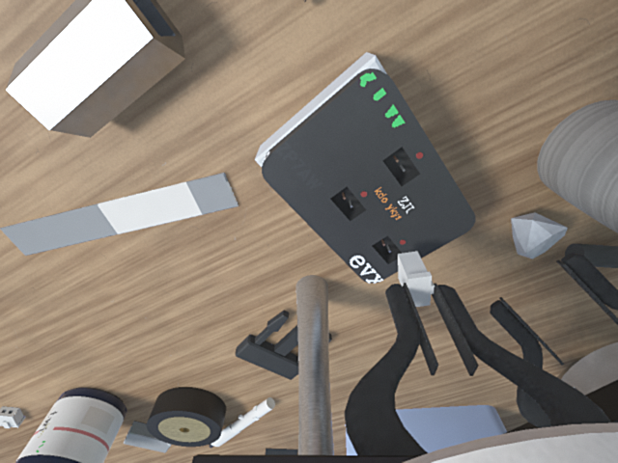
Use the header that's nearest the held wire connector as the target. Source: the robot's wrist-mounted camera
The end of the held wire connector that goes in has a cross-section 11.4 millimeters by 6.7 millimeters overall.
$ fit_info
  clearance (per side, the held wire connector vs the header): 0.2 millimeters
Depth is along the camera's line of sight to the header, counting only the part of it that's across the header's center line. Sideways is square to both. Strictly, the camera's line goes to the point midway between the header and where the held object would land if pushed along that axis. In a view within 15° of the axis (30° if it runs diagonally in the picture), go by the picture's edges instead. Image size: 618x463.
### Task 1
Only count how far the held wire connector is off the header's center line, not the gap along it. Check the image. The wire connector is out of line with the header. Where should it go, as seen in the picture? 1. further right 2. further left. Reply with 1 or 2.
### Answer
2

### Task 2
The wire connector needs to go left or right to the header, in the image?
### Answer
Left

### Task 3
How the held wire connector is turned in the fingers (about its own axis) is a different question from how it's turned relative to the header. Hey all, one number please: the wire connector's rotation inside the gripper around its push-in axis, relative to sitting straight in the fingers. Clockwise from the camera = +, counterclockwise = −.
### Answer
-12°

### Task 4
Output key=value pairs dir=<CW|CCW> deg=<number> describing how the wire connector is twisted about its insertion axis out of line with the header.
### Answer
dir=CW deg=29
